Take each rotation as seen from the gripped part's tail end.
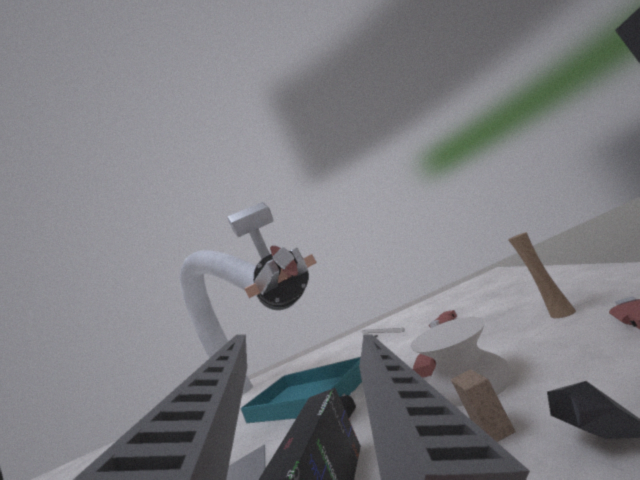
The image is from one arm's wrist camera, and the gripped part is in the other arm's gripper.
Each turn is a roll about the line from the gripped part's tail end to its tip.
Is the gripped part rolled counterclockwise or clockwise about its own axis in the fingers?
Clockwise
